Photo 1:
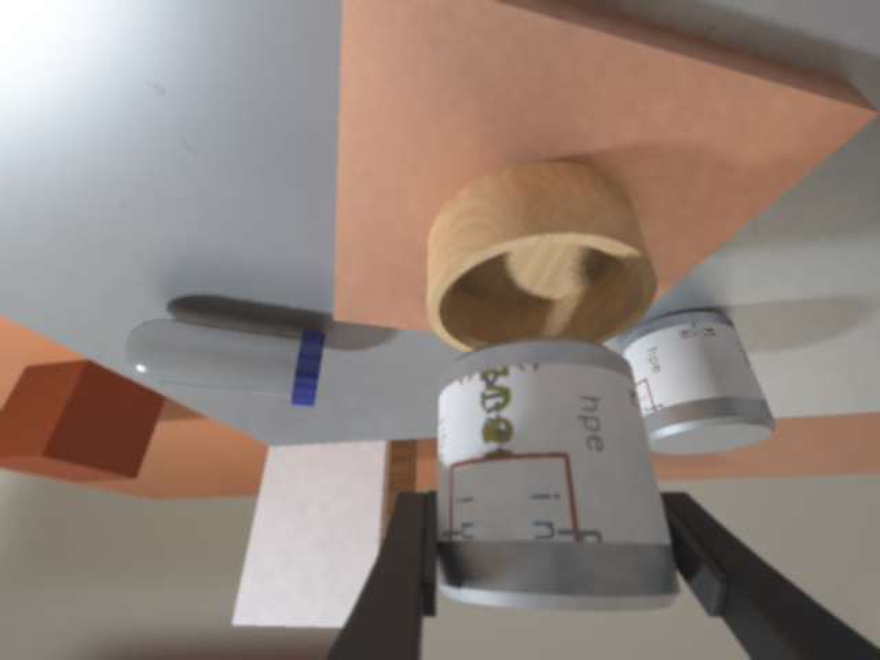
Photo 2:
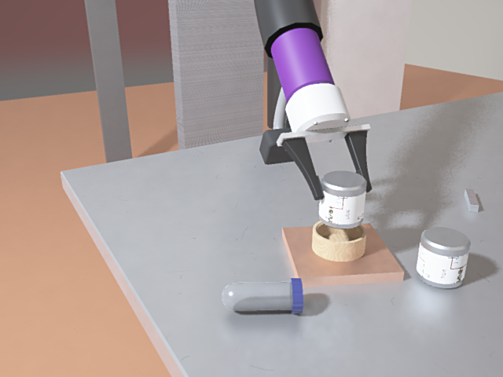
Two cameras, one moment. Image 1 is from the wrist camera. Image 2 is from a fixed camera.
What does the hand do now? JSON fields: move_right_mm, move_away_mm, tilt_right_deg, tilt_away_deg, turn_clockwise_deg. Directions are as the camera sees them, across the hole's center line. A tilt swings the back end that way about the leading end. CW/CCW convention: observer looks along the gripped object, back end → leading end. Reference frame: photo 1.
{"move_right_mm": 3.2, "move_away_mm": -3.9, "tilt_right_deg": 2, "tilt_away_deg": -2, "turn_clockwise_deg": 0}
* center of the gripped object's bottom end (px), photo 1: [531, 374]
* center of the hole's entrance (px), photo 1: [536, 311]
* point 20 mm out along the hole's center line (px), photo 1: [547, 387]
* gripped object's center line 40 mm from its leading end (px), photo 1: [549, 568]
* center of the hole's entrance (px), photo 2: [339, 230]
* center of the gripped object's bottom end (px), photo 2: [340, 219]
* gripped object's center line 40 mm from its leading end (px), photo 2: [343, 183]
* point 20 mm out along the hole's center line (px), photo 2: [340, 212]
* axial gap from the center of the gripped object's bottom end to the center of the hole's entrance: 14.8 mm
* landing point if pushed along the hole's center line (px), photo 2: [339, 232]
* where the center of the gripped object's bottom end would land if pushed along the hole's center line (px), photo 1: [524, 321]
